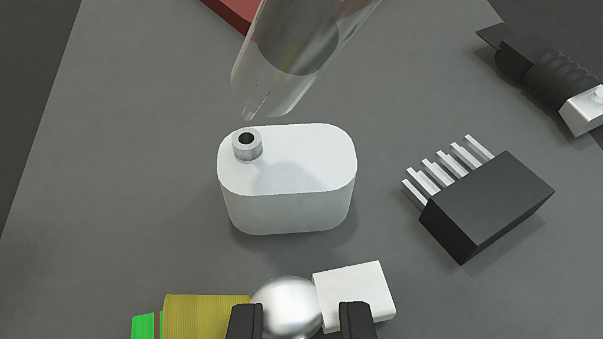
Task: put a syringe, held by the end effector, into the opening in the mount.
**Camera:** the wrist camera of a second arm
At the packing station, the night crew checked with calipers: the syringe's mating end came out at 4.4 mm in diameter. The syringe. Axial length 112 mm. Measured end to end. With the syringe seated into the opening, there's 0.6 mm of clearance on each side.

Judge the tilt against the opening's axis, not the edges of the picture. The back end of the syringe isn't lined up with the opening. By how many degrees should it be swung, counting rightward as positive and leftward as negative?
-18°

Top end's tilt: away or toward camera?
toward

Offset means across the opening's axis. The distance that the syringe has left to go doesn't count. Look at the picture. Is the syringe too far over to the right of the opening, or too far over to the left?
right

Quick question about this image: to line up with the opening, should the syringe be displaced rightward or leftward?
It should be displaced leftward.
